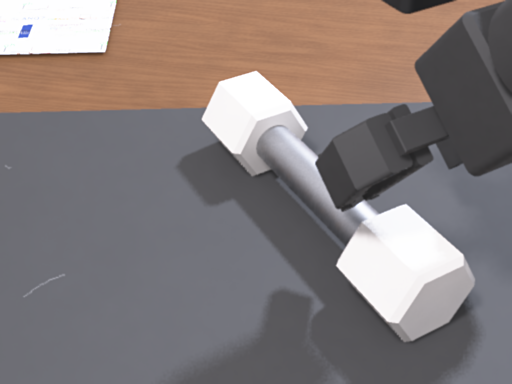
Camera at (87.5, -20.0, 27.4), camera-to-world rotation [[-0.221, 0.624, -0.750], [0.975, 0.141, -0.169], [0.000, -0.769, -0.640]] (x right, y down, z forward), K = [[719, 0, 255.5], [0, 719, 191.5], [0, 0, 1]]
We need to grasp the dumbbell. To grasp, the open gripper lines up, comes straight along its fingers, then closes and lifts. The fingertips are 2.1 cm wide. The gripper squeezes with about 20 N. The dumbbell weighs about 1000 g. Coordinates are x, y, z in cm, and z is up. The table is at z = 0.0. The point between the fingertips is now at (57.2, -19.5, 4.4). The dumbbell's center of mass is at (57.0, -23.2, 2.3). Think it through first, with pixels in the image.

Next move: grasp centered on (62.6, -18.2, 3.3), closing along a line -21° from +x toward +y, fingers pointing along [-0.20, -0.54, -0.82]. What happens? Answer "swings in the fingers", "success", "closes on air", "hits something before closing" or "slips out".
Open fingertips: (381, 303) and (435, 224)
Their height above the table: 3.3 cm
Way in: clear.
The fingers overlap it by 2.2 cm from their tips.
They meet a corner or a slope.
That's too steep for friction to hold.
Answer: slips out
